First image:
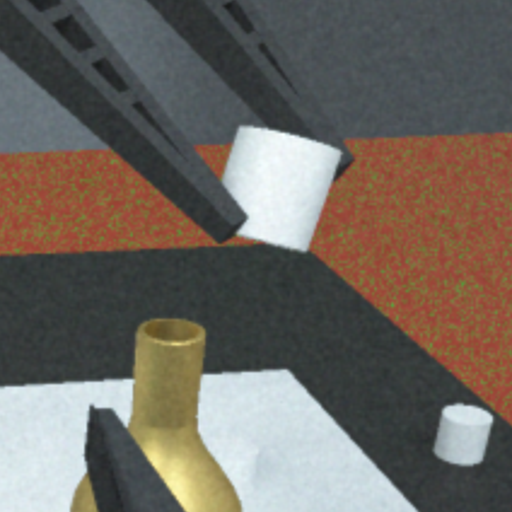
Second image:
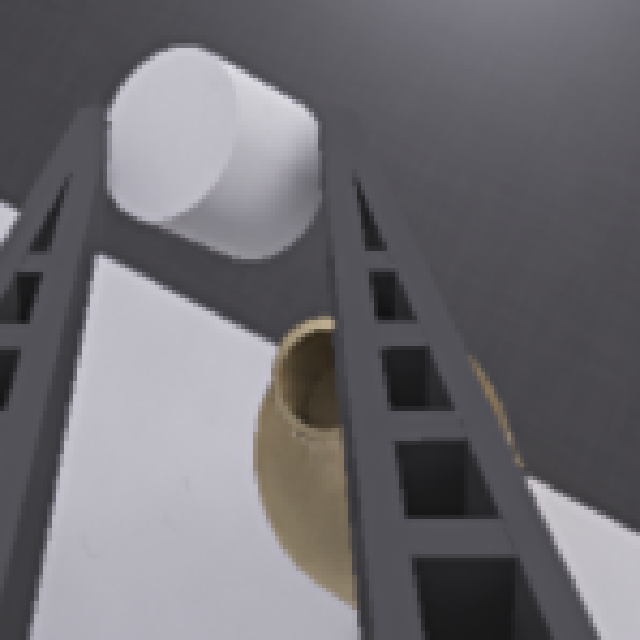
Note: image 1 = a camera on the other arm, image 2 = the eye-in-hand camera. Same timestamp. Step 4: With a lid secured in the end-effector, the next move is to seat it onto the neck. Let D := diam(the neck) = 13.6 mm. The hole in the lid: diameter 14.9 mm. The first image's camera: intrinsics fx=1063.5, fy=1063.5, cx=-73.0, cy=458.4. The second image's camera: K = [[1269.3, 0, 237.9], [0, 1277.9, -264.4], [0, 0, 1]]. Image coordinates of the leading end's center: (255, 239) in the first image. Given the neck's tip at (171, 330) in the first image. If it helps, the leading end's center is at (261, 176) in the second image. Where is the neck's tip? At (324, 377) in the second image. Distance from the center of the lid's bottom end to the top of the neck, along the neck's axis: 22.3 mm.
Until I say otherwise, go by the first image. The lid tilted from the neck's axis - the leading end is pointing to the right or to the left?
left
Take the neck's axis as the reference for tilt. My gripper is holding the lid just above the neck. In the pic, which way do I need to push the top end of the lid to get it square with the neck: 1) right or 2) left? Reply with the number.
2
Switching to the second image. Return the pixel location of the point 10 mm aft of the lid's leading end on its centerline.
(211, 152)
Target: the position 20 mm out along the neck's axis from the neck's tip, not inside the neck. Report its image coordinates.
(290, 332)
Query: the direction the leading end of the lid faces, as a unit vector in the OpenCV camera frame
[0.57, 0.50, 0.66]
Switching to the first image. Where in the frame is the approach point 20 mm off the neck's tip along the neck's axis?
(179, 233)
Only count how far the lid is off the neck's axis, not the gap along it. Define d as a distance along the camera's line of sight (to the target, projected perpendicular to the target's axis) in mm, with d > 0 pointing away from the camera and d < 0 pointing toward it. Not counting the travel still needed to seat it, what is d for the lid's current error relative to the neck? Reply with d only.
-9.2
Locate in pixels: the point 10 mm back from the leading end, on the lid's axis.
(274, 184)
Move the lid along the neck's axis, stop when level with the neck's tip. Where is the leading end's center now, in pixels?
(241, 353)
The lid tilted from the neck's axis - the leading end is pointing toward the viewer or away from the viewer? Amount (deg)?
17° toward
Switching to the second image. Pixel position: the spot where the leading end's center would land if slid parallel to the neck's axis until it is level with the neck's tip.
(299, 239)
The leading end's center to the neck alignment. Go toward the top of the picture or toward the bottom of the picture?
down
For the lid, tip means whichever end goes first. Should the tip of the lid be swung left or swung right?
It should be swung left.
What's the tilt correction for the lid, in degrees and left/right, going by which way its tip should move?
21° left
